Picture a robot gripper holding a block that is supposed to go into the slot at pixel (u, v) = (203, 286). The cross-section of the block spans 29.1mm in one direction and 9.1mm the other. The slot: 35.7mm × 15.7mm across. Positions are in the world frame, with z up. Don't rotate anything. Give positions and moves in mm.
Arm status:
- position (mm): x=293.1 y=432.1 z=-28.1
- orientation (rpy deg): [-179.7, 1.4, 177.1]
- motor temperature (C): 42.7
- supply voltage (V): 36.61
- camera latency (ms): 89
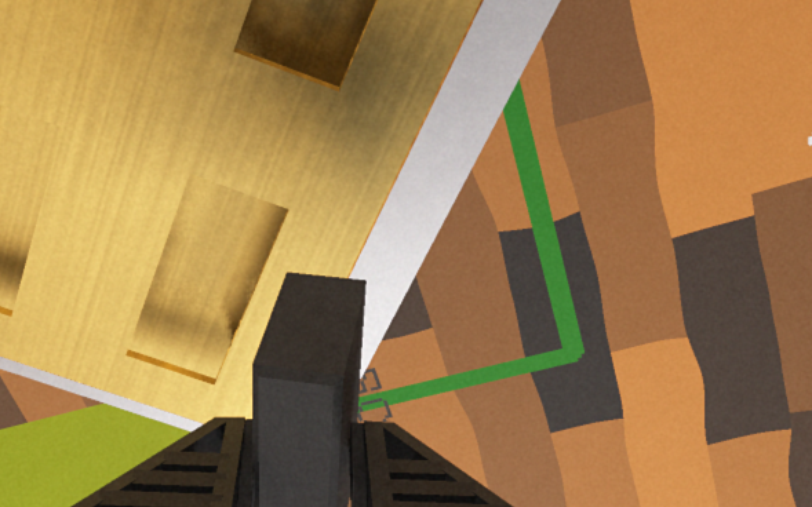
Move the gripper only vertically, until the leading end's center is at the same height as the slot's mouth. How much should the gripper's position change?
x=0.0 y=0.0 z=-37.0
